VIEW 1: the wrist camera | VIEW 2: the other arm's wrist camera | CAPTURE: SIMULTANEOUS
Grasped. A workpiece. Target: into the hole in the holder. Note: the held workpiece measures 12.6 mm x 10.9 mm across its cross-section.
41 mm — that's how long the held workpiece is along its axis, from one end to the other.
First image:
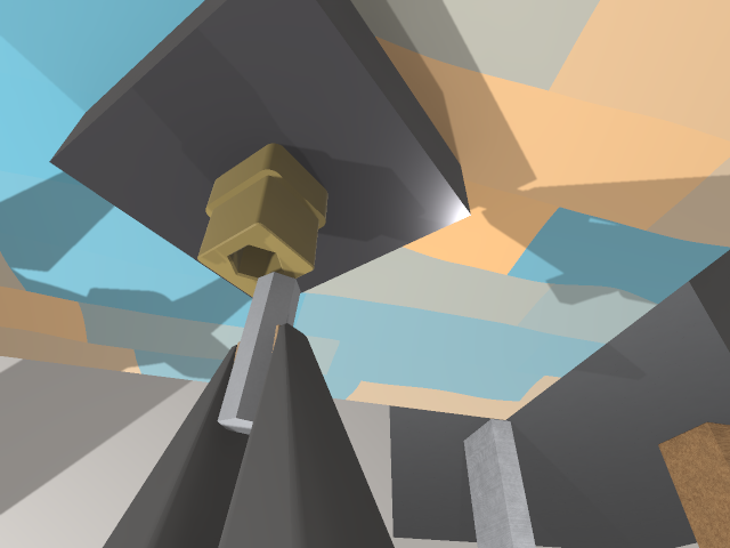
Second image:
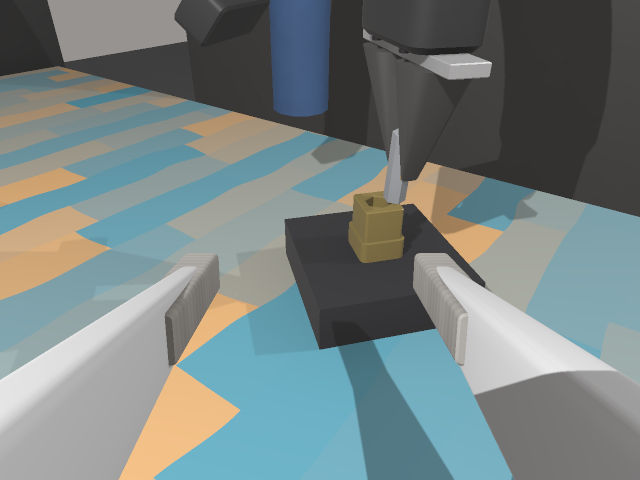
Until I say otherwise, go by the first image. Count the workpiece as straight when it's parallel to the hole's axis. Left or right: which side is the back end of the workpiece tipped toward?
Left

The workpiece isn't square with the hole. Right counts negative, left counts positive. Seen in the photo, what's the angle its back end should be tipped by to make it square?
-4°

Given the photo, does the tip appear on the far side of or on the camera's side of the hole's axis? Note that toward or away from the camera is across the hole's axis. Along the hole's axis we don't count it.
far side

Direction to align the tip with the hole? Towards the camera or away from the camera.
towards

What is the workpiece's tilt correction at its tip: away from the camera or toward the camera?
The tip needs 5° away from the camera.

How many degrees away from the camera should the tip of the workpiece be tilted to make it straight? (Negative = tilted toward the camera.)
5°

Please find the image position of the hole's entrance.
(256, 264)

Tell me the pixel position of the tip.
(279, 284)

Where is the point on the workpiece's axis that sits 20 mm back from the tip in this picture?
(264, 347)

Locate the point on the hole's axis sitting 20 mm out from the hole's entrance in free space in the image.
(243, 325)

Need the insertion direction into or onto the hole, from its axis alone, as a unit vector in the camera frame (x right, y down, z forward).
[0.00, -0.76, 0.65]

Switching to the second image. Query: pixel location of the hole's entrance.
(378, 201)

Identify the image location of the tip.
(394, 198)

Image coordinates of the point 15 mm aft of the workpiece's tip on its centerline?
(397, 175)

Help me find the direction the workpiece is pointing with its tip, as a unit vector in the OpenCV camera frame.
[-0.03, 0.79, 0.61]

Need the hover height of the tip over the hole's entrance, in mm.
0.9

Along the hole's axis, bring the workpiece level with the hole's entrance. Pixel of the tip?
(394, 199)

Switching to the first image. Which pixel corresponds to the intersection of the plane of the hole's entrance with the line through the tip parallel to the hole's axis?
(280, 282)

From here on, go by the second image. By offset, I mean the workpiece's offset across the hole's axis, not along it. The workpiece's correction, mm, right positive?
-8.8 mm

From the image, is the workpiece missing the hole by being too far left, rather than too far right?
No
